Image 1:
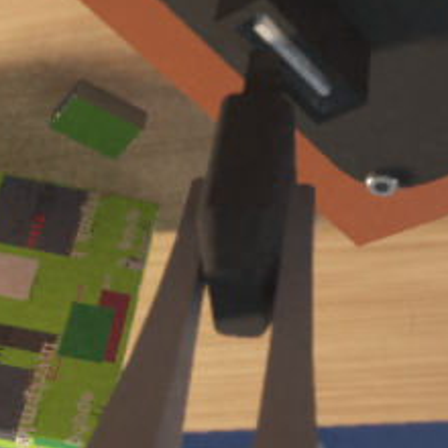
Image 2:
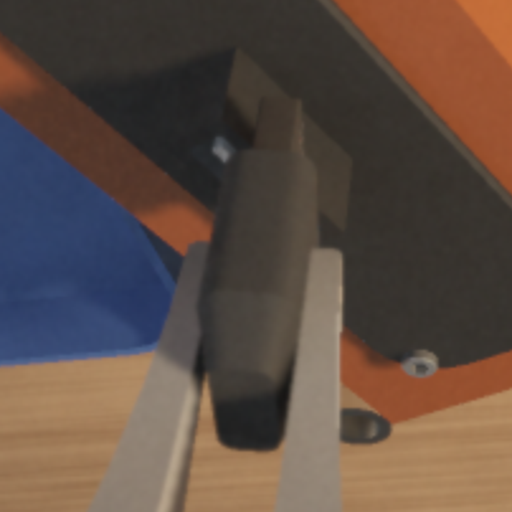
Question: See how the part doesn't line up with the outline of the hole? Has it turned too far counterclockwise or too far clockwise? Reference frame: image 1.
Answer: clockwise
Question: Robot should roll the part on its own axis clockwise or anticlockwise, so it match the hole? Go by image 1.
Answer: anticlockwise
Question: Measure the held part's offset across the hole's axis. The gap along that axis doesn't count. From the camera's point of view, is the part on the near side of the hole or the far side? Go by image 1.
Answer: The far side.
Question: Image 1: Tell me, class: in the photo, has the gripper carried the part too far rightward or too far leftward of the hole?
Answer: It has carried it too far leftward.
